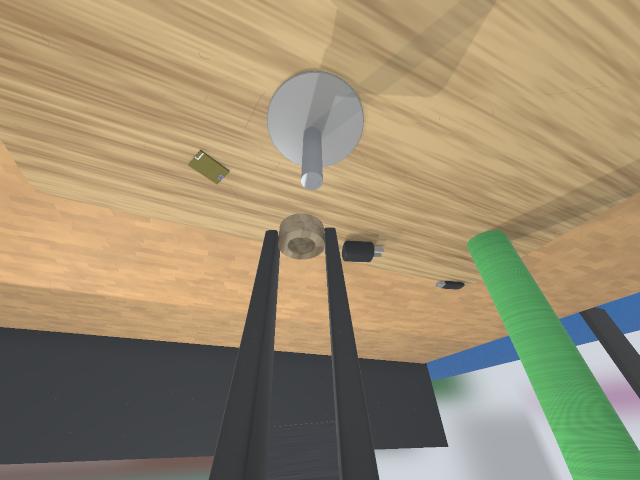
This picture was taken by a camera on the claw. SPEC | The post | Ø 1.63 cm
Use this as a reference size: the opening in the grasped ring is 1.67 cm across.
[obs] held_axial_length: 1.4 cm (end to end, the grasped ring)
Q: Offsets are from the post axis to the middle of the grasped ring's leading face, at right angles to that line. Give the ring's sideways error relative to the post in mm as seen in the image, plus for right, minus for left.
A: -6.1 mm
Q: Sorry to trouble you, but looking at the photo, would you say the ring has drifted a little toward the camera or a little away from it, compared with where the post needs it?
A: away
